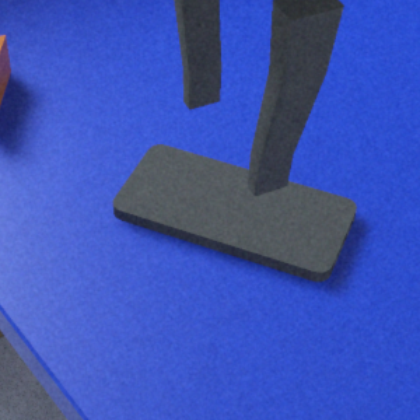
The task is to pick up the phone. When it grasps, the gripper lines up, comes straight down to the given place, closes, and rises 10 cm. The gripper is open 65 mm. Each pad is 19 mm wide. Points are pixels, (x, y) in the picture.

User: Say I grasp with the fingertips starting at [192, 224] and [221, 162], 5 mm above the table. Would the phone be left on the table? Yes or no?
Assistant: Yes
